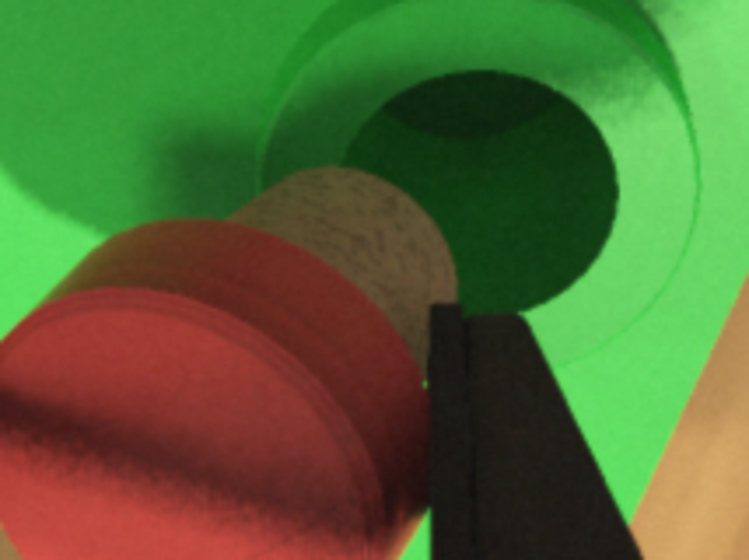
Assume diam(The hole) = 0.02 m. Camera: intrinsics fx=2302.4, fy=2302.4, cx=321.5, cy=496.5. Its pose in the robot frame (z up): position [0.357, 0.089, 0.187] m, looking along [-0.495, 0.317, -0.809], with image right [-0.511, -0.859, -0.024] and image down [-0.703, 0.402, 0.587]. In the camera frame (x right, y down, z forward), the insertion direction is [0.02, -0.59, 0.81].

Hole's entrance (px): (477, 199)
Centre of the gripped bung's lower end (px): (349, 271)
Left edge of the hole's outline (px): (336, 203)
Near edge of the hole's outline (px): (477, 70)
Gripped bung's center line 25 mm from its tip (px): (200, 457)
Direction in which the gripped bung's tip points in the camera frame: [0.37, -0.53, 0.76]
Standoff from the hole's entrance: 5.1 mm
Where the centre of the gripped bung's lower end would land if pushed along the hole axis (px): (350, 234)
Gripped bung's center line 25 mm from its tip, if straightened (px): (343, 480)
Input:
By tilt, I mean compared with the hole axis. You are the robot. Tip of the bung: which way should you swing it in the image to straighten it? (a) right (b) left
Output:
b
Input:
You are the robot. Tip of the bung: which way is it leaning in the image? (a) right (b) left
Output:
a
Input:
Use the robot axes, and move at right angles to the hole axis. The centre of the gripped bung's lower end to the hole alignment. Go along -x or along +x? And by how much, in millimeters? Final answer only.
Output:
-x, 2.0 mm
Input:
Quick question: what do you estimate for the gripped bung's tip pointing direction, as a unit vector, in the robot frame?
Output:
[-0.19, -0.29, -0.94]
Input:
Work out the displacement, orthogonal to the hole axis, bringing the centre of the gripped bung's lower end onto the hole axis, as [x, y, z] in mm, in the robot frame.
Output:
[-2.0, -9.2, 0.0]
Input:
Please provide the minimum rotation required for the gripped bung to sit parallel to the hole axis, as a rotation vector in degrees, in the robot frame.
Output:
[17, -11, 0]
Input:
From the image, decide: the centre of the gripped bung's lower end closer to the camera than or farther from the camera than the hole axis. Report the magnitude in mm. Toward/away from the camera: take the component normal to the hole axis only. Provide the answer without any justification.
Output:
Farther, 2.6 mm
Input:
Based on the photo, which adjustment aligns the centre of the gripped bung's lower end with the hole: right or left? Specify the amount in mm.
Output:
Right, 9.0 mm
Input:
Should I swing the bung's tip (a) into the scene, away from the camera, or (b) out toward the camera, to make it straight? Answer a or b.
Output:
b
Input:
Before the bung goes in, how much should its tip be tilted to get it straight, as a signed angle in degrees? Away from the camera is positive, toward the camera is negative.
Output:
-2°
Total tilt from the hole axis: 21°
